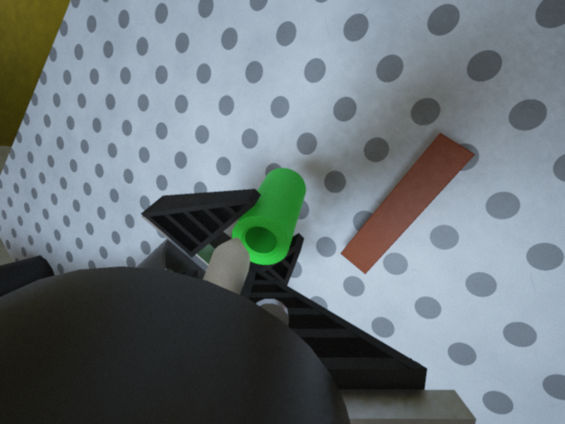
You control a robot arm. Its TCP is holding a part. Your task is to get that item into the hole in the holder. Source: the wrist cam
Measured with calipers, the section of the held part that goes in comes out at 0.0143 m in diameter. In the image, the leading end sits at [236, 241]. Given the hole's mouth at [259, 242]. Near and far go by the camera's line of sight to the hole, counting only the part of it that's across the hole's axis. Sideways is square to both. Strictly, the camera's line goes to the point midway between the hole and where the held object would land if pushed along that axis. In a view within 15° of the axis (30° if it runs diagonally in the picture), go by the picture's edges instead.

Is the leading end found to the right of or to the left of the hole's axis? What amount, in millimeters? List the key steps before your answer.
Leading end at [236, 241], hole at [259, 242]
Gap along the axis ≈ 8.2 mm
Pushed straight in, it lands at [242, 230]
Its miss has a component of 20.7 px to the left
Scale that way ≈ 2.23 px/mm
Offset = 20.7 / 2.23 = 9.3 mm
Final answer: 9.3 mm left
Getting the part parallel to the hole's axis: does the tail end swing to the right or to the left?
left
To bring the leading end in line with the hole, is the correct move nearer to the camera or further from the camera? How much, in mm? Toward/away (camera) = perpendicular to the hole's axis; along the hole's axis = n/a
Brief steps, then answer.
Leading end at [236, 241], hole at [259, 242]
Gap along the axis ≈ 8.2 mm
Pushed straight in, it lands at [242, 230]
Its miss has a component of 3.0 px nearer to the camera
Scale that way ≈ 1.72 px/mm
Offset = 3.0 / 1.72 = 1.7 mm
Final answer: 1.7 mm further
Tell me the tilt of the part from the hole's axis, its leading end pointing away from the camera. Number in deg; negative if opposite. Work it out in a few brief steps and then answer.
If it were straight, the part would be seen about 42° from end-on
It's seen about 32° from end-on
Its tail end leans 42 - 32 = 10° nearer to the camera, so its leading end points further from the camera
Final answer: 10
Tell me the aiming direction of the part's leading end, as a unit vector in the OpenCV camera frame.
[0.00, -0.42, 0.91]
